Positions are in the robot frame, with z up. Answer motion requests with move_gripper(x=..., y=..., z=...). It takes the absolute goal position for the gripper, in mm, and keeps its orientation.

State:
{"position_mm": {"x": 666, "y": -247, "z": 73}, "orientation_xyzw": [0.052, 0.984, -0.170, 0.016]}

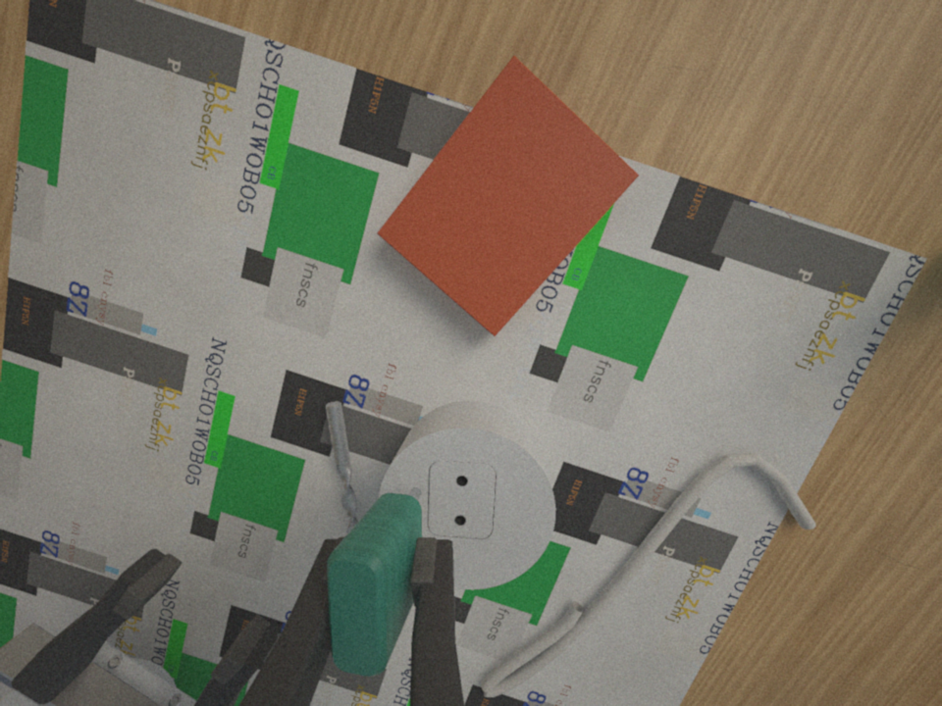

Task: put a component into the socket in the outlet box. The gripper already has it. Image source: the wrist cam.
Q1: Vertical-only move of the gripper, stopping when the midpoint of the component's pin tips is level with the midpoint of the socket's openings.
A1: move_gripper(x=666, y=-247, z=62)
